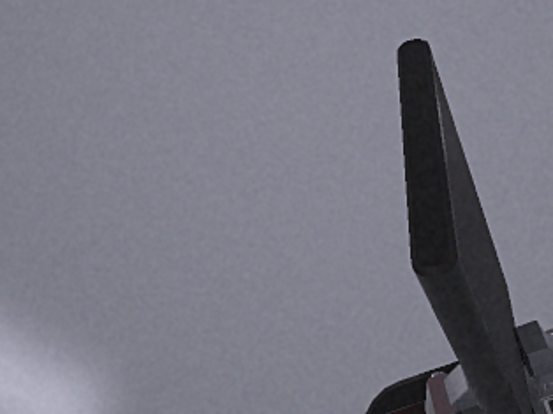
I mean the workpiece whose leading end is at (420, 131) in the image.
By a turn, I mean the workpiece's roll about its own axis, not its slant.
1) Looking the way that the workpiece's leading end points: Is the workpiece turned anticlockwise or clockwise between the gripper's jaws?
Anticlockwise
